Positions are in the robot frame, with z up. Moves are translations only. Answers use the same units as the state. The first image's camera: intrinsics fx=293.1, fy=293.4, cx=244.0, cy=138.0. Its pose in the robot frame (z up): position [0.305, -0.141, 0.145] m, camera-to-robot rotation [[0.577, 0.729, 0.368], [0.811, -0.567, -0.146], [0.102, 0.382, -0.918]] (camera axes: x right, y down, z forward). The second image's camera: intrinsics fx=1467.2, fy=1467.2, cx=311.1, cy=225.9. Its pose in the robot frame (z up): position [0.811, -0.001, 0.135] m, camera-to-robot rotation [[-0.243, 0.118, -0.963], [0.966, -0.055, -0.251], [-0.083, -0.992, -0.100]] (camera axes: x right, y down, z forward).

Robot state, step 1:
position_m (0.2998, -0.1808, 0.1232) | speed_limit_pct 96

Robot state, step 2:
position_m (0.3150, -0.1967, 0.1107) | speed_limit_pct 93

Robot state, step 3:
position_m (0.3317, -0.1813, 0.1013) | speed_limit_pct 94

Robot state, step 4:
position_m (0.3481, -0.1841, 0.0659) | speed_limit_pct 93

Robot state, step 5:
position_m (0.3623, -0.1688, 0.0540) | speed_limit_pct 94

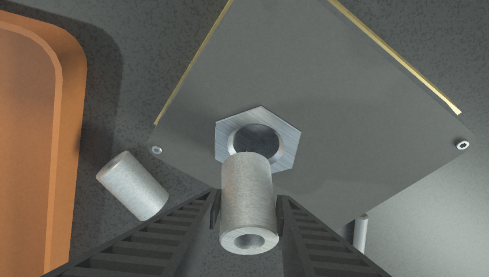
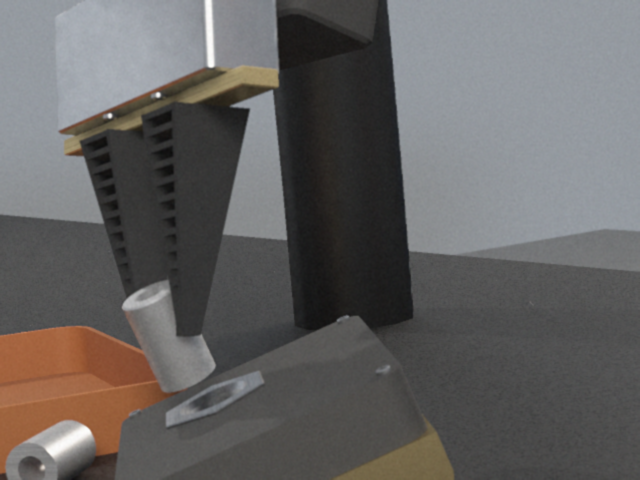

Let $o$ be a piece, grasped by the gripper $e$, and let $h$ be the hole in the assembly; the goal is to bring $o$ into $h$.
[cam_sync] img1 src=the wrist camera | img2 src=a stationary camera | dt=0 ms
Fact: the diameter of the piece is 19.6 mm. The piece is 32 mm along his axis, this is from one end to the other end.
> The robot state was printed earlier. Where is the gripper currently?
(0.3623, -0.1688, 0.0540)
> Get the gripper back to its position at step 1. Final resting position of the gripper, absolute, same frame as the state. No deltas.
(0.2998, -0.1808, 0.1232)
